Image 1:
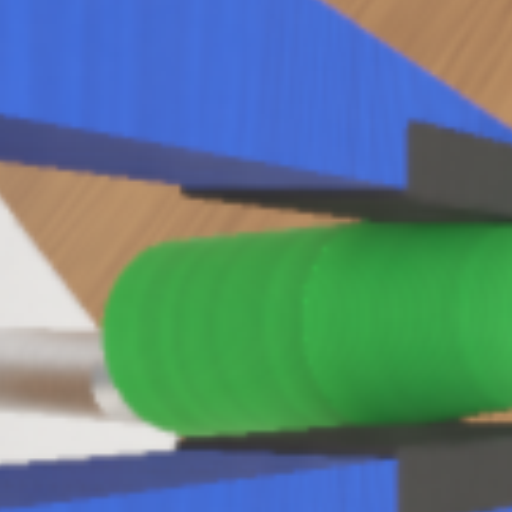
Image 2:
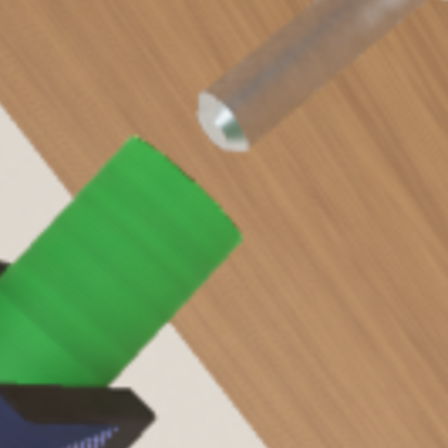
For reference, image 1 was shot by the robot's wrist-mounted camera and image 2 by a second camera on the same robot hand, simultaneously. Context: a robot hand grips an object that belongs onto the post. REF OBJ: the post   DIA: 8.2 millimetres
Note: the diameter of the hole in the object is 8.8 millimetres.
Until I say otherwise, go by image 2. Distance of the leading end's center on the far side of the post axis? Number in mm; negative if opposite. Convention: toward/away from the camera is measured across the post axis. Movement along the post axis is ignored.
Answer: -2.2
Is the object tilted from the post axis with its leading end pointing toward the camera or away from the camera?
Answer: Toward
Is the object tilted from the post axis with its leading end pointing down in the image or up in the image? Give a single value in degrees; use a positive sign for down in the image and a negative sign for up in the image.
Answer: -7.4
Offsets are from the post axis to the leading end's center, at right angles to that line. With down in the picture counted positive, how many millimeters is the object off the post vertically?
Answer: 3.1 mm
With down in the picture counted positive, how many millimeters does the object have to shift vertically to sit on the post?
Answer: -3.1 mm
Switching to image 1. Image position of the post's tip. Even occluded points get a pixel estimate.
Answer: (146, 378)
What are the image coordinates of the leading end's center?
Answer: (183, 337)
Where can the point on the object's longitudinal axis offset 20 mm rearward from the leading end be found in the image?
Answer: (363, 326)
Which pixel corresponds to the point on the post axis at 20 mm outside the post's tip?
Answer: (281, 387)
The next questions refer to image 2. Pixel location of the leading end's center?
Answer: (188, 188)
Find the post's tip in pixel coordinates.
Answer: (213, 130)
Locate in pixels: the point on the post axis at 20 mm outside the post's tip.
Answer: (77, 242)
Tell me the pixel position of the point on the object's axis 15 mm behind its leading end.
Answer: (95, 288)
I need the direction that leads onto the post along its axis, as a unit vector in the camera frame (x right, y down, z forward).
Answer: [0.71, -0.66, 0.24]
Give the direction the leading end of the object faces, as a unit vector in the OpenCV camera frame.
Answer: [0.66, -0.74, 0.08]
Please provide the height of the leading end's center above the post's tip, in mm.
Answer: 7.1
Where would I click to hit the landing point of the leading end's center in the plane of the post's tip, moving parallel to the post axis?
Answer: (235, 149)
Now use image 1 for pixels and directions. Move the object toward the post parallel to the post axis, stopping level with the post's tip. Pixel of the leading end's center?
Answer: (138, 335)
